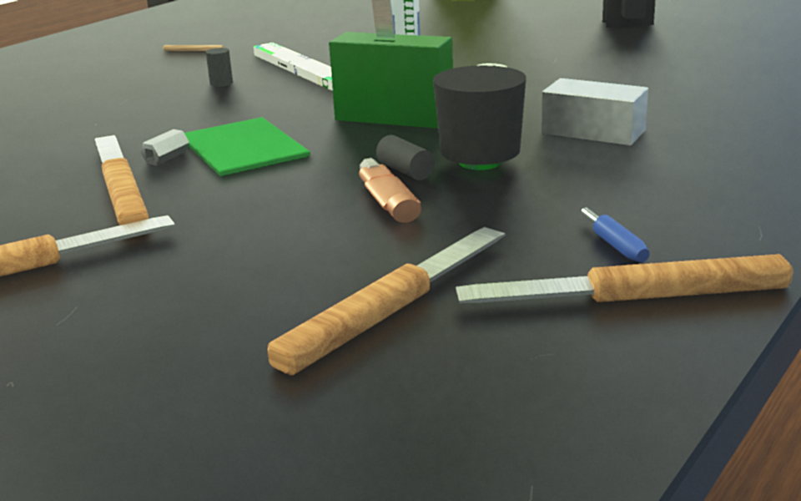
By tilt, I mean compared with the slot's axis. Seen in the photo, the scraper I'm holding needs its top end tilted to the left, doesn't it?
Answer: No
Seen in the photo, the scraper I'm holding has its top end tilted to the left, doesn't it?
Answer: Yes
